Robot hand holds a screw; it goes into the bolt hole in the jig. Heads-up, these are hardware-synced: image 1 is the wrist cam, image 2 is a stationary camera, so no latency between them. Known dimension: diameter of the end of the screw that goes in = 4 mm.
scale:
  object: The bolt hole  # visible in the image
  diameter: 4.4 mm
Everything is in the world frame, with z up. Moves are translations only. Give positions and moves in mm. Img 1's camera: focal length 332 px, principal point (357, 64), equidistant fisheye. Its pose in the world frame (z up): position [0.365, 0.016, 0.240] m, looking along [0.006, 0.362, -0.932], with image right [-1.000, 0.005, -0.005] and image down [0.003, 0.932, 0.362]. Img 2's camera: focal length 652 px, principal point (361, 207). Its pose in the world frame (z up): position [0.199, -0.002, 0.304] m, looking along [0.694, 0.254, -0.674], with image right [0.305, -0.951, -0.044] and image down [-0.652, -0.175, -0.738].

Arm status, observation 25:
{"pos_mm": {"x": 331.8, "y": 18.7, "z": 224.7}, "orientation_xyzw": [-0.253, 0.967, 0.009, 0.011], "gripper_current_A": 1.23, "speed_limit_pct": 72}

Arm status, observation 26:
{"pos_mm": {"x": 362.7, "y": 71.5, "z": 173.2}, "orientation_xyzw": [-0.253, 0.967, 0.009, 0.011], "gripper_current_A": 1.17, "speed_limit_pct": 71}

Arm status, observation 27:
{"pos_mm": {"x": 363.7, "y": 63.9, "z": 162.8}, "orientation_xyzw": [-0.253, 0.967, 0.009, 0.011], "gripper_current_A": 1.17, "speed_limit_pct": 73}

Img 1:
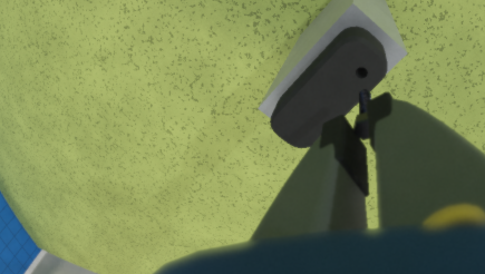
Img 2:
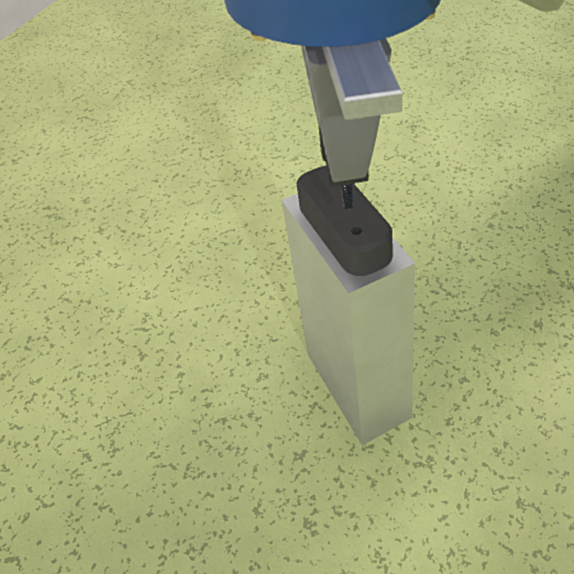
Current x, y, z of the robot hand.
{"x": 363.7, "y": 63.9, "z": 162.8}
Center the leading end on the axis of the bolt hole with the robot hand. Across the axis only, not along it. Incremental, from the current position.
{"x": 1.0, "y": -2.2, "z": 0.0}
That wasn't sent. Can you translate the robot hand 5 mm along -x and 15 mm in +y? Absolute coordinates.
{"x": 358.7, "y": 78.9, "z": 162.8}
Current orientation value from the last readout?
[-0.253, 0.967, 0.009, 0.011]
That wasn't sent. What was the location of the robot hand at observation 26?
{"x": 362.7, "y": 71.5, "z": 173.2}
